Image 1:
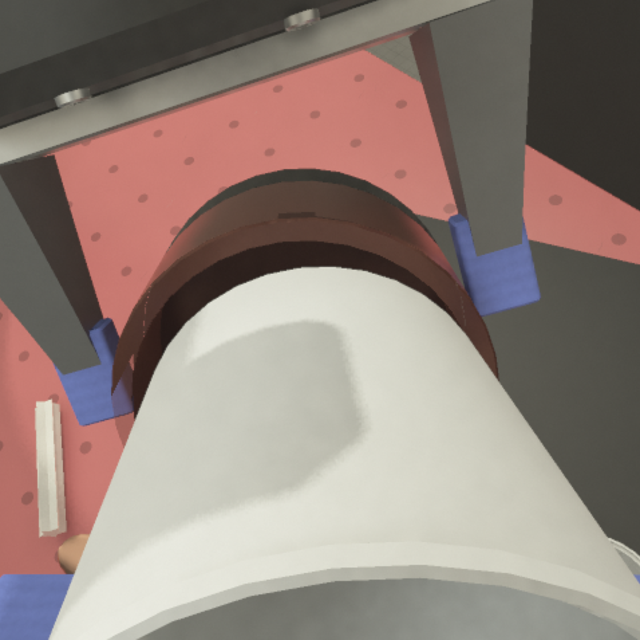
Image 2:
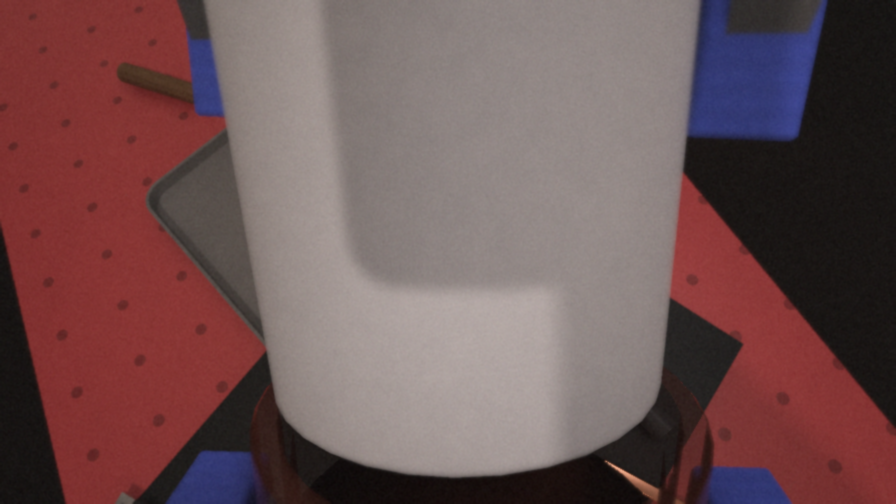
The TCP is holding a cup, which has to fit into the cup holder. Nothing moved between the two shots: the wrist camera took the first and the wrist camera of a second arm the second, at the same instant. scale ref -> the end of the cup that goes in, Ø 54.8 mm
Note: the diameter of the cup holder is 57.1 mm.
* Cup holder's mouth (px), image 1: (304, 407)
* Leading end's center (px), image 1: (318, 430)
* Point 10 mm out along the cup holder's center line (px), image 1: (304, 441)
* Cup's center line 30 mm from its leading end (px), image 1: (334, 567)
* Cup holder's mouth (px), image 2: (475, 389)
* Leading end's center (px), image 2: (463, 353)
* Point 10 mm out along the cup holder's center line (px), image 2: (476, 328)
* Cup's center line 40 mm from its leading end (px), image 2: (452, 73)
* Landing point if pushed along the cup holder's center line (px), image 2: (463, 383)
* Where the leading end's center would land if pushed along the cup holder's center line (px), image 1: (318, 413)
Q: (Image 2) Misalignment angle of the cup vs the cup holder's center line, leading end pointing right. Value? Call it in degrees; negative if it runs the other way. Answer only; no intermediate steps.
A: 2
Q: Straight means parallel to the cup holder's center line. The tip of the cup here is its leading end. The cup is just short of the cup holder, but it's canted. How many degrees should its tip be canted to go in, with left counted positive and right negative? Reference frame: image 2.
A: +2°
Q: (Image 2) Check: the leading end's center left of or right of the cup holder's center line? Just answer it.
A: Left
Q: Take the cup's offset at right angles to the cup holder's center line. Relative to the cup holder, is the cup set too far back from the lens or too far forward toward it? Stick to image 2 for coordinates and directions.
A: Too far back from the lens, 2 mm.
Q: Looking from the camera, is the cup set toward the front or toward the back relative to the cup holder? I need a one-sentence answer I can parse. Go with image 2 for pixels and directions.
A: It is set toward the back.
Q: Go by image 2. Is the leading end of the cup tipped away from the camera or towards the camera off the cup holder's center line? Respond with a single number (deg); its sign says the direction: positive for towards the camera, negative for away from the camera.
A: 1
